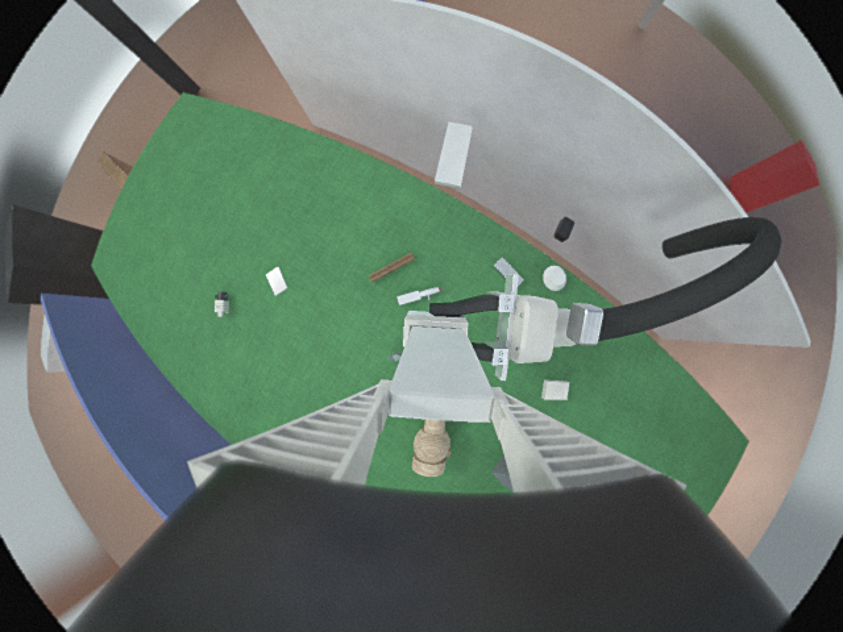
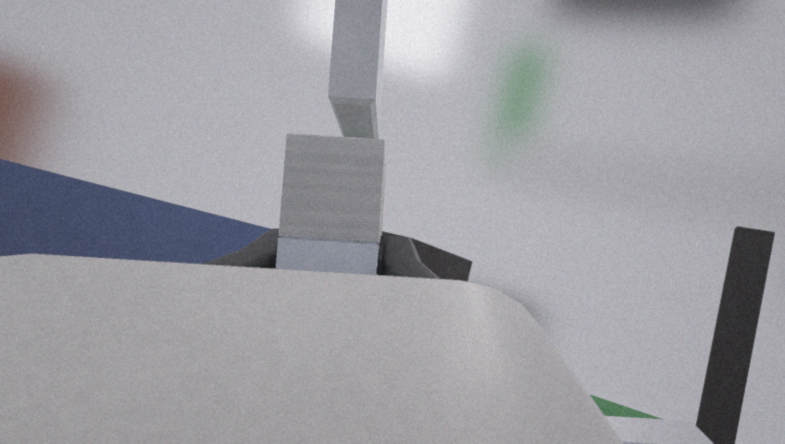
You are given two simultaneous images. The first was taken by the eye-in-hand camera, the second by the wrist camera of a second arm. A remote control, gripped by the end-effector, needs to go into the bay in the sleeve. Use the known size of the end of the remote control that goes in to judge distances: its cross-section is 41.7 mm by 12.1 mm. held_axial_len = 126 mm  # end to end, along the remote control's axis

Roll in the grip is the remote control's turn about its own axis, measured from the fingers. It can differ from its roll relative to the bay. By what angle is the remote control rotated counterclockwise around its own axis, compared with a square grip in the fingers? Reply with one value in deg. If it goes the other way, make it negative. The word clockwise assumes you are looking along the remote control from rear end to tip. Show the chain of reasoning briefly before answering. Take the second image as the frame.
Across its tip, its midline runs from (340, 124) to (372, 126)
Square in the fingers, that would run from (340, 124) to (372, 126)
So it's rolled about 0°
Final answer: 0
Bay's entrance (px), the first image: (435, 335)
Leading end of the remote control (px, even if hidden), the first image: (438, 335)
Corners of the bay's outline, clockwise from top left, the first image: (410, 325), (461, 329), (460, 344), (409, 341)
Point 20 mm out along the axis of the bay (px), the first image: (435, 341)
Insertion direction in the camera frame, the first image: [0.04, -0.17, 0.98]
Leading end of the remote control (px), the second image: (356, 125)
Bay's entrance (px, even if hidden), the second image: (345, 158)
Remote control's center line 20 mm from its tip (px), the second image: (361, 60)
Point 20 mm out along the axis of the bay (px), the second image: (350, 94)
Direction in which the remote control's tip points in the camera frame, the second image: [-0.06, 1.00, -0.07]
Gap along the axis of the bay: 9.9 mm
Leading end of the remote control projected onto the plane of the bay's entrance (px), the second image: (354, 158)
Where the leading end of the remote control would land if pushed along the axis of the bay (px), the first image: (437, 332)
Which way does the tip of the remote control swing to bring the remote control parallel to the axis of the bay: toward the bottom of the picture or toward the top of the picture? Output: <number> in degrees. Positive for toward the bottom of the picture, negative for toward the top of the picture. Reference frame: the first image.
0
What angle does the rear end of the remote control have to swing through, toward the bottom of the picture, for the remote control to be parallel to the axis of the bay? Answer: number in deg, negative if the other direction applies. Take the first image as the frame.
0
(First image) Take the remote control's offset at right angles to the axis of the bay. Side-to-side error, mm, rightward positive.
2.0 mm
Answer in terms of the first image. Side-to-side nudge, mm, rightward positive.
-2.0 mm
